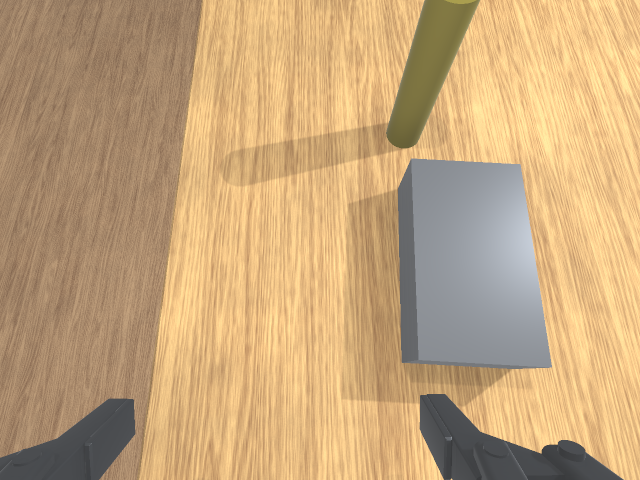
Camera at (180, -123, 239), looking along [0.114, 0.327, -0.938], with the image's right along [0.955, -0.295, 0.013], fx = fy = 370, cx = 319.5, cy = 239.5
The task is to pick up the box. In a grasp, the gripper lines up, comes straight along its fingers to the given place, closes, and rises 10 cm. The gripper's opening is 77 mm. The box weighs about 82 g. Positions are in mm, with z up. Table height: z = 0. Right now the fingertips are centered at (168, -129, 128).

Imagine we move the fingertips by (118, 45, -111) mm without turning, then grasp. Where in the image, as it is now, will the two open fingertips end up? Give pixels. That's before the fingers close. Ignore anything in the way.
(396, 261) and (518, 260)

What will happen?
It's held firmly, and lifts cleanly.

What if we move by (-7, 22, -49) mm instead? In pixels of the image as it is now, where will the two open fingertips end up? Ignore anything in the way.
(164, 354) and (351, 352)

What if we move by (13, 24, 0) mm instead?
(167, 316) and (427, 314)
